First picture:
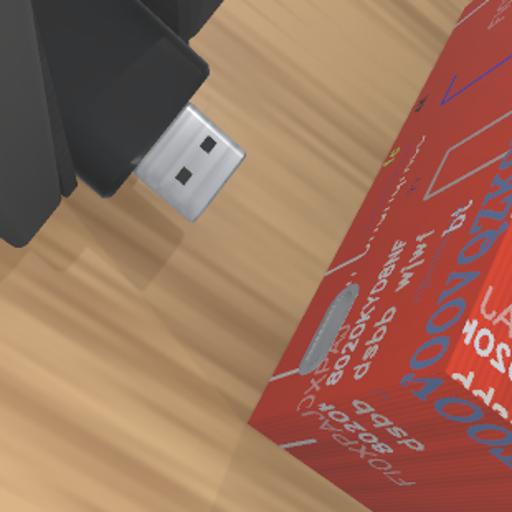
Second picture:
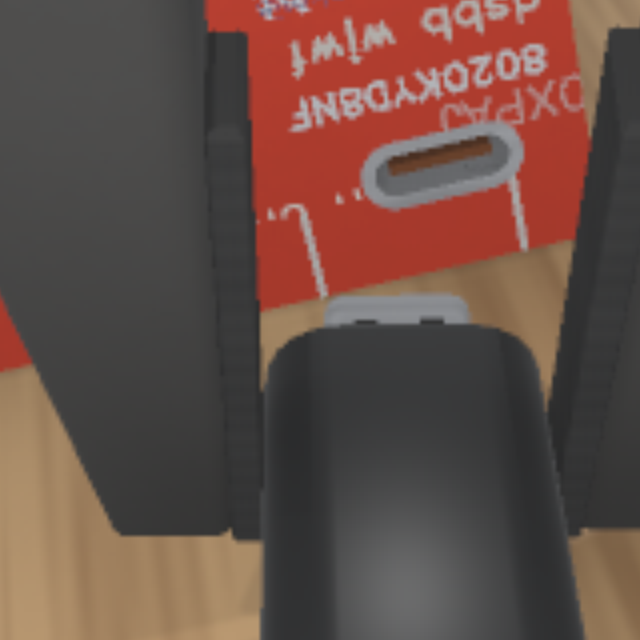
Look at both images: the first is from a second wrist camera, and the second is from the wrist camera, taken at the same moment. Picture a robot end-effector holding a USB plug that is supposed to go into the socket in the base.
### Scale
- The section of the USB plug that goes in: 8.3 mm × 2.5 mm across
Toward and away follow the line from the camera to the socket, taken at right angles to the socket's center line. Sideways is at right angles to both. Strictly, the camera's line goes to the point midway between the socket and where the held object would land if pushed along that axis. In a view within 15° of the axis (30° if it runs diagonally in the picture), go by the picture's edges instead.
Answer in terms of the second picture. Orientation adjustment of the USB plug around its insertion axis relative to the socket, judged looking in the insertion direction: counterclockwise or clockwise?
counterclockwise
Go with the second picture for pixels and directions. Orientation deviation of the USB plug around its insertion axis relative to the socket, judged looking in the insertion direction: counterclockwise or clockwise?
clockwise
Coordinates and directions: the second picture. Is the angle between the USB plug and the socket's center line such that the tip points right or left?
Right
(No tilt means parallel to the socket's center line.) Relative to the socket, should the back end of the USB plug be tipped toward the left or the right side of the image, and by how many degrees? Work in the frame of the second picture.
Toward the right side, 4 degrees
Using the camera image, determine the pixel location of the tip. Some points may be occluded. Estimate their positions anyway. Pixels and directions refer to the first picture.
(220, 188)
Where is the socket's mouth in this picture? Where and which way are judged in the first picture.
(329, 328)
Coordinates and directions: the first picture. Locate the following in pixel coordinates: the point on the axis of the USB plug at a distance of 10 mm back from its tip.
(133, 112)
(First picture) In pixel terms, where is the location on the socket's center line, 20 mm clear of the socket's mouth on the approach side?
(155, 196)
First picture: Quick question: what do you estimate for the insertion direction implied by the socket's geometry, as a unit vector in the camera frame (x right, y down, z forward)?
[0.80, 0.55, 0.24]
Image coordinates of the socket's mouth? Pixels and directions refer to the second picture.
(442, 165)
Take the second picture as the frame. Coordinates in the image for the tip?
(396, 311)
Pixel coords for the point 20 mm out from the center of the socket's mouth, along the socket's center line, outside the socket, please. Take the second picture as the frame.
(488, 332)
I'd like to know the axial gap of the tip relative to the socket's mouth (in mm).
15
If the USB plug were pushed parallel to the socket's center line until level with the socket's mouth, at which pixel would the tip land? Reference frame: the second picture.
(369, 184)
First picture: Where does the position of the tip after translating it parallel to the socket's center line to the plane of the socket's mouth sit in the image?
(348, 289)
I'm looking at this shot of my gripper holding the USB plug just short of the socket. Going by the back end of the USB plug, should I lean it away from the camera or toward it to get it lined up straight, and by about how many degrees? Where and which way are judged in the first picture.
Toward the camera, 2°
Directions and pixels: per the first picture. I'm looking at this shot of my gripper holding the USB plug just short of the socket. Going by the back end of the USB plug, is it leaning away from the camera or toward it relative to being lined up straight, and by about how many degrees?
Away from the camera, 2°
